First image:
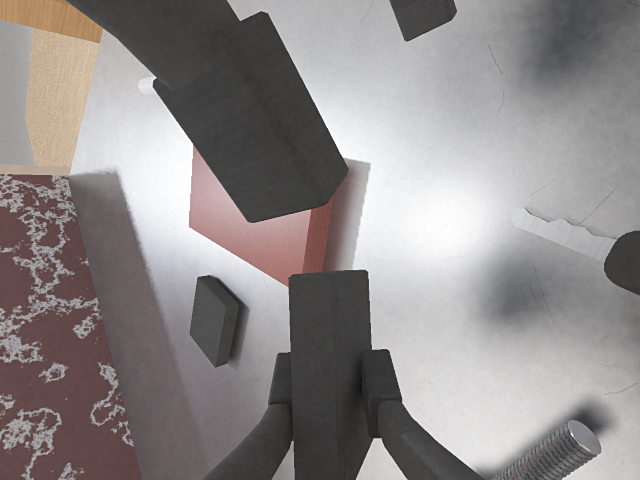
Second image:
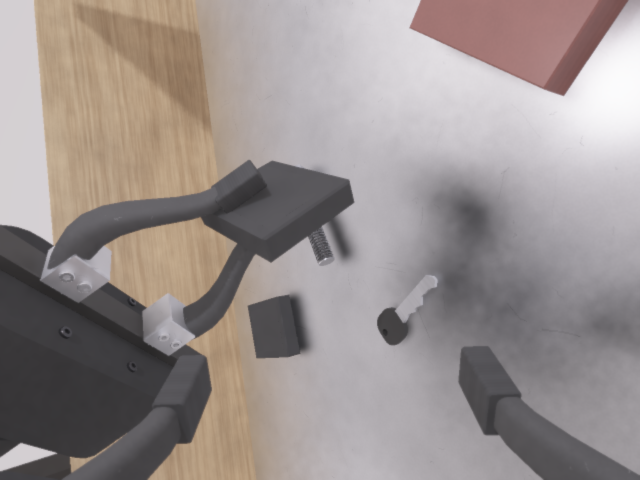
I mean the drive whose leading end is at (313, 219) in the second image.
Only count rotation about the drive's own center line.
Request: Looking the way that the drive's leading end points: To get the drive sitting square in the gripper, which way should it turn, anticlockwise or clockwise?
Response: Clockwise

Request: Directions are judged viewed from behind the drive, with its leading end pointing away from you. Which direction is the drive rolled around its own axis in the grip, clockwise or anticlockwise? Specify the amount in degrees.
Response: Anticlockwise, 17.2°
